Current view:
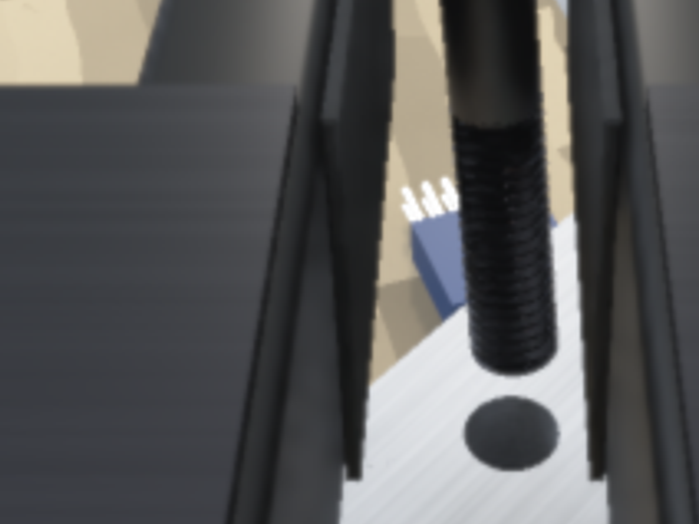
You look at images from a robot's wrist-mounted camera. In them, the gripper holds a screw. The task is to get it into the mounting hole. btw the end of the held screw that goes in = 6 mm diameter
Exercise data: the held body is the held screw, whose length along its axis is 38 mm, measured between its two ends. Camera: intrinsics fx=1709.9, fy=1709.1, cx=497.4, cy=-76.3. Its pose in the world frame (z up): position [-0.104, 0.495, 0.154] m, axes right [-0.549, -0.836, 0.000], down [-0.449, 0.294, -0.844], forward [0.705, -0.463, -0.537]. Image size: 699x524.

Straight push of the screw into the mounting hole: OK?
Not yet. Swing the screw's back end 4 deg right and 5 deg to the near side, pivoting on its bottom. Then slide it straight in.

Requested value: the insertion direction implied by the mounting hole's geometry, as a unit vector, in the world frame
[0.00, 0.00, -1.00]

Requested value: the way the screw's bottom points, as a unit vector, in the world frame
[-0.11, 0.00, -0.99]

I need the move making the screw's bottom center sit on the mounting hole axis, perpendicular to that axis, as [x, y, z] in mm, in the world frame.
[0.3, 0.0, 0.0]
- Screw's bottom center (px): x=514, y=348
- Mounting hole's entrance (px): x=511, y=432
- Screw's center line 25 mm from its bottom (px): x=489, y=22
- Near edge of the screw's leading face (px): x=514, y=379
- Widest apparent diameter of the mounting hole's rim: 96 px
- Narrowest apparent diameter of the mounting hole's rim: 76 px
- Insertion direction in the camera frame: [0.00, 0.84, 0.54]
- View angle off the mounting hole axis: 41 deg
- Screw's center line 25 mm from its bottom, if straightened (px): x=517, y=44
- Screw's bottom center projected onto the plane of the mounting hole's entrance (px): x=514, y=435
